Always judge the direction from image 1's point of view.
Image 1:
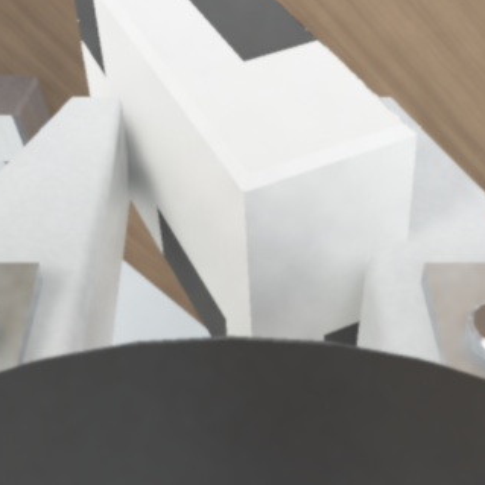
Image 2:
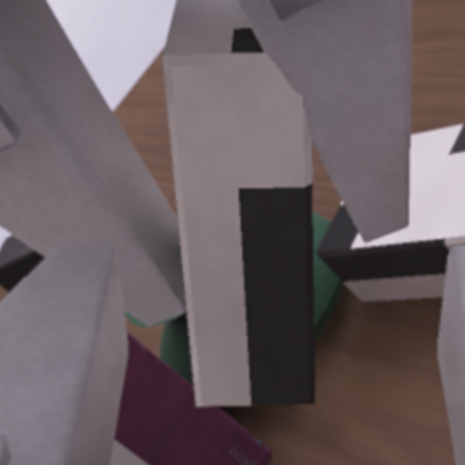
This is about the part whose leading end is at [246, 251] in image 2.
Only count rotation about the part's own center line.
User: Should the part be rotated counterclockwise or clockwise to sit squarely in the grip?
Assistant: clockwise

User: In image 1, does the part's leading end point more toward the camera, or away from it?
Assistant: away
